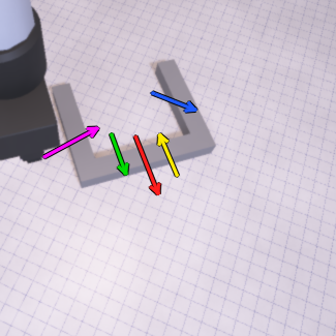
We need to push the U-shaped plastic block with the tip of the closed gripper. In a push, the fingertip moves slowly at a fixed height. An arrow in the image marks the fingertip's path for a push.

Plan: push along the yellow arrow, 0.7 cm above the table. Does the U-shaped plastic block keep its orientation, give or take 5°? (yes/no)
no

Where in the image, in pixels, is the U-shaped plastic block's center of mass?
(135, 131)
